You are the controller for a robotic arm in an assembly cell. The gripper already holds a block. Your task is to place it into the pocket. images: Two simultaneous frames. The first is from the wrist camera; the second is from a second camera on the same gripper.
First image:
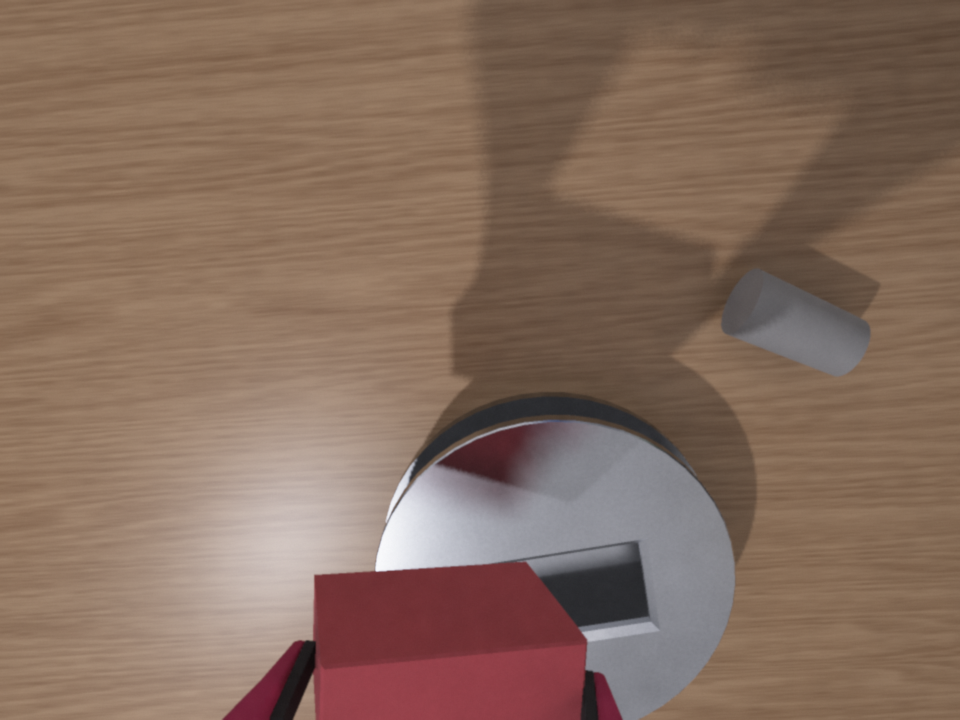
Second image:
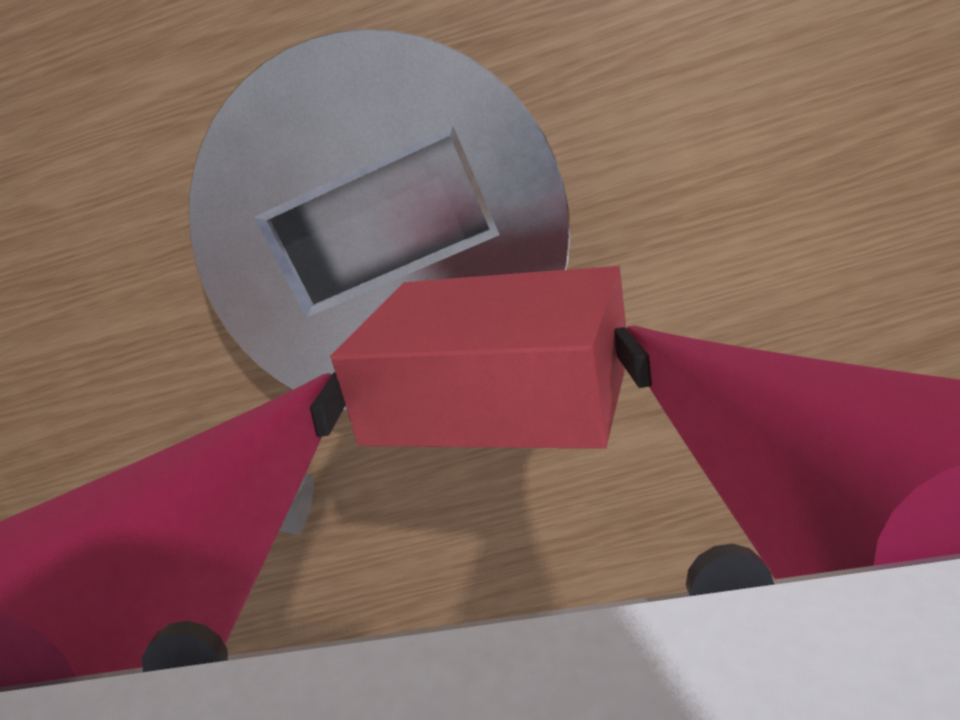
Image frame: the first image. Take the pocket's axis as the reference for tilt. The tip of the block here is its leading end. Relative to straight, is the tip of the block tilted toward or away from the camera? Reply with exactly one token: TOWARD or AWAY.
AWAY

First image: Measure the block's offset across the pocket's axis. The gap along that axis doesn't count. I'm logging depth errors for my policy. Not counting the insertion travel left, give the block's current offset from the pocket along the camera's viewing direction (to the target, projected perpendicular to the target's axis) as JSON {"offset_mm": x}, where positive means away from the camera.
{"offset_mm": -23.0}

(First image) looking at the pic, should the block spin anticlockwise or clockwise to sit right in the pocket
anticlockwise

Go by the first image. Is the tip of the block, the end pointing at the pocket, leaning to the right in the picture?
No

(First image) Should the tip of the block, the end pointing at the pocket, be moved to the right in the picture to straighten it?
Yes

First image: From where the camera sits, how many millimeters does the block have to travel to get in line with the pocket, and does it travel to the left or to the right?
32.8 mm, to the right
